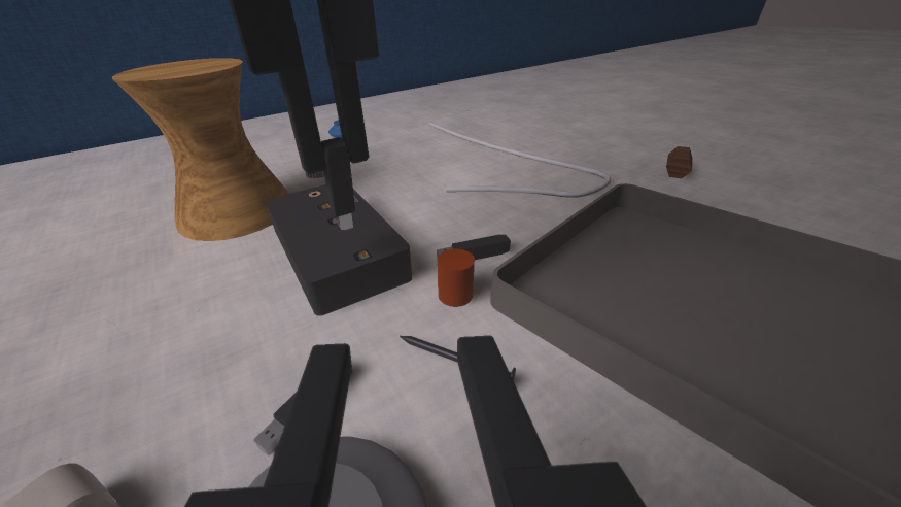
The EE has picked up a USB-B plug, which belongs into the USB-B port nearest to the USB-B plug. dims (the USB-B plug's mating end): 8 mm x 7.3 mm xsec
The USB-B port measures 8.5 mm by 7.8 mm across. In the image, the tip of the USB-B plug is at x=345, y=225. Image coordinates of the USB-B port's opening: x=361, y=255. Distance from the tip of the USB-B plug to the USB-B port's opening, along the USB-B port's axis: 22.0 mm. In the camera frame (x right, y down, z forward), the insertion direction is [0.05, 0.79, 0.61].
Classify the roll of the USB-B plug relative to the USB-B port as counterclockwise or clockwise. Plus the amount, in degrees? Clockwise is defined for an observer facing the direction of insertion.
Hard to tell from this view: probably between 16 deg clockwise and 19 deg counterclockwise. A closer look or another angle would help.

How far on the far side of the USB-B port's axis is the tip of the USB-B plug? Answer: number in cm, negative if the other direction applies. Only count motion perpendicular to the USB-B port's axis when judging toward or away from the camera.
0.2

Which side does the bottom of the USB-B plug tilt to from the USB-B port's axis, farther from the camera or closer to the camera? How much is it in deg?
11 deg farther

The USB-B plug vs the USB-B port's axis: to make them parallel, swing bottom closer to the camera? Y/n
Yes

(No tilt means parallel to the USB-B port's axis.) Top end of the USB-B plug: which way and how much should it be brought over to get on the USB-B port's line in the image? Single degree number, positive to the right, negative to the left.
-2°

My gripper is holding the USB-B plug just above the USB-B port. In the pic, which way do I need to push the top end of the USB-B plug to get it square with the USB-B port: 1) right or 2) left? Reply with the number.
2

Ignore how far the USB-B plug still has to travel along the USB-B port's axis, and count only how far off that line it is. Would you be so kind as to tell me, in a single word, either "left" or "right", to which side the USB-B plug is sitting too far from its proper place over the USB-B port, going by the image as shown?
left

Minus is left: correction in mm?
7 mm
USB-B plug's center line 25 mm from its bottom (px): x=340, y=191
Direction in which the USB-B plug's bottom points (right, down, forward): [-0.04, 0.67, 0.74]
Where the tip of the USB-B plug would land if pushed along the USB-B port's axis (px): x=350, y=255
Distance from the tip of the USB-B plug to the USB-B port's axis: 0.7 cm
